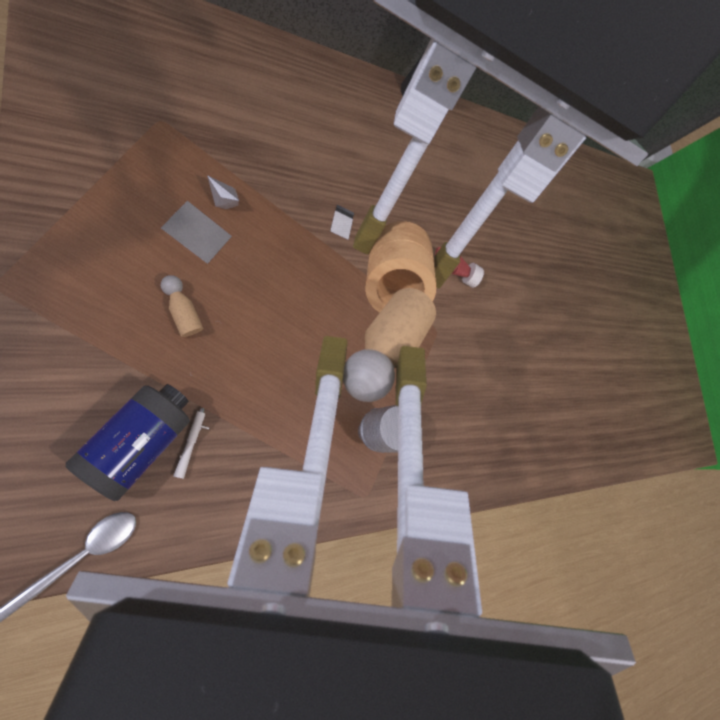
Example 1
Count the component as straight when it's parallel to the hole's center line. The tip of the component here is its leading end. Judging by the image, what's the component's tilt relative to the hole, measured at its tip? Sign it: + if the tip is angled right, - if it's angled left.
20.1°
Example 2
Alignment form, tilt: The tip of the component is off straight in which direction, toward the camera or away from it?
The tip is off straight by 4.3° away from the camera.
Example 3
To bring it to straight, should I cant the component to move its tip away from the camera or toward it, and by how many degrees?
Tip toward the camera, 4.3°
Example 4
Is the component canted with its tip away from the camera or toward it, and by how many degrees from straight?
Tip away from the camera, 4.3°
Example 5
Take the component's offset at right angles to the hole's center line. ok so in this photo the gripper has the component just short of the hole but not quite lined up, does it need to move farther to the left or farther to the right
farther to the left
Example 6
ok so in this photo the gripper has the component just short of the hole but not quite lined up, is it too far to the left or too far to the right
too far to the right
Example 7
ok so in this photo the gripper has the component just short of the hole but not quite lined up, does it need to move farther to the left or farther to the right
farther to the left
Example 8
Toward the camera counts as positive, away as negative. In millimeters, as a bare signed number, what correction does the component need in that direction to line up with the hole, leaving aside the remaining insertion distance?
1.1
